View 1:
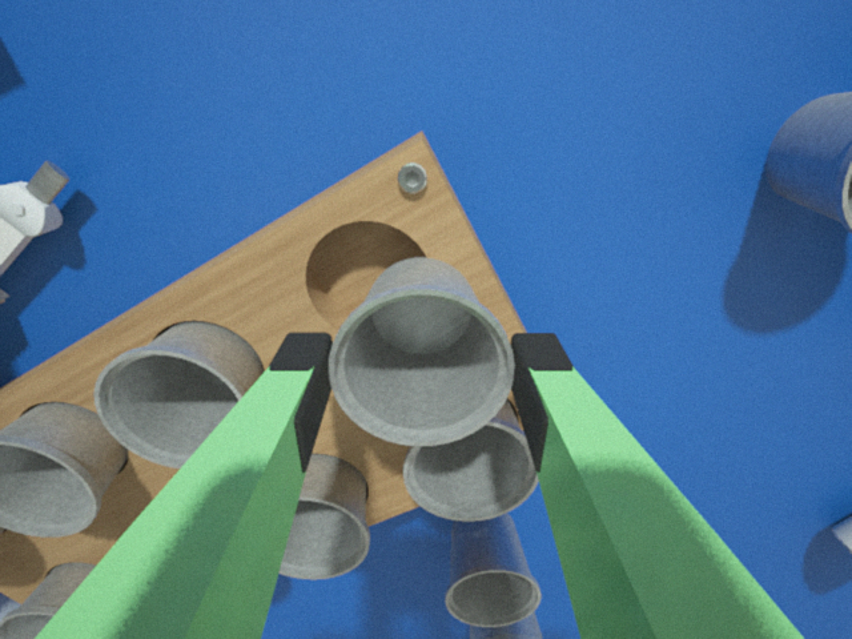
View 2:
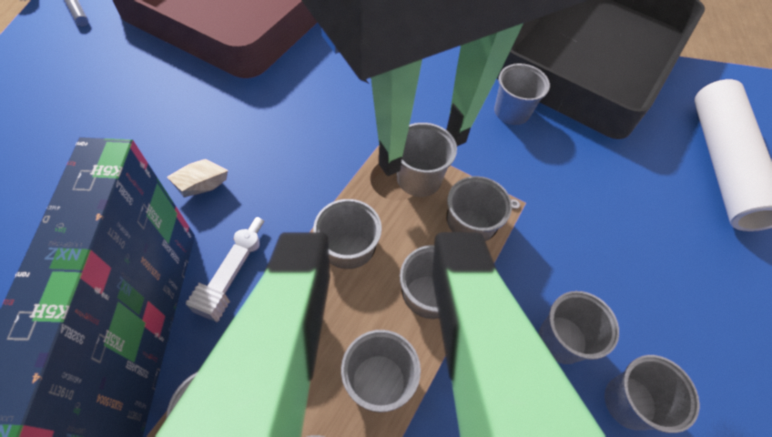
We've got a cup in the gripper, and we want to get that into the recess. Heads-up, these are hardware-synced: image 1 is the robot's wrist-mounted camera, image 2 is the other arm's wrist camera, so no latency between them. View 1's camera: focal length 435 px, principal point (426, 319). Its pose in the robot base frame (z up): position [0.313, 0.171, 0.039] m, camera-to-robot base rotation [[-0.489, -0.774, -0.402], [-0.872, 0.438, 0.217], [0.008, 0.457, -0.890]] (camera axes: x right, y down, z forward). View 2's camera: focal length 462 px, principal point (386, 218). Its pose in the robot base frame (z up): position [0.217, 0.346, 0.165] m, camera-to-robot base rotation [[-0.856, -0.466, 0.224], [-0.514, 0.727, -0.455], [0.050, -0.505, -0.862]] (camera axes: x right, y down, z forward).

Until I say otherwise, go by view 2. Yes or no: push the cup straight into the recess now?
No. Move the cup 0.0137 m to the left and 0.0025 m toward the viewer. Then push it straight in.

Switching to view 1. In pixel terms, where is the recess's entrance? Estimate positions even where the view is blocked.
(369, 283)

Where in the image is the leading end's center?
(421, 309)

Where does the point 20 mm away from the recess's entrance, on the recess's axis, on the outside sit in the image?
(358, 322)

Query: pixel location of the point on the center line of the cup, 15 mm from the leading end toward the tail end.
(421, 338)

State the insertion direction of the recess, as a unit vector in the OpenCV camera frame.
[-0.01, -0.46, 0.89]

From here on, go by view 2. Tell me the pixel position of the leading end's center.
(419, 178)

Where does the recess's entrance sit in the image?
(395, 178)

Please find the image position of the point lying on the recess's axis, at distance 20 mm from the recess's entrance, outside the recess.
(398, 157)

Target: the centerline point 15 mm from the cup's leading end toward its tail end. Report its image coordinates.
(422, 162)

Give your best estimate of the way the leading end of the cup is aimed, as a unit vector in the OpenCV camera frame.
[-0.04, 0.52, 0.85]

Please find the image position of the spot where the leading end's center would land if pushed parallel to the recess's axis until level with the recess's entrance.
(419, 178)

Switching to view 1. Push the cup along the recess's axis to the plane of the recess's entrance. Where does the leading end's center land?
(421, 308)
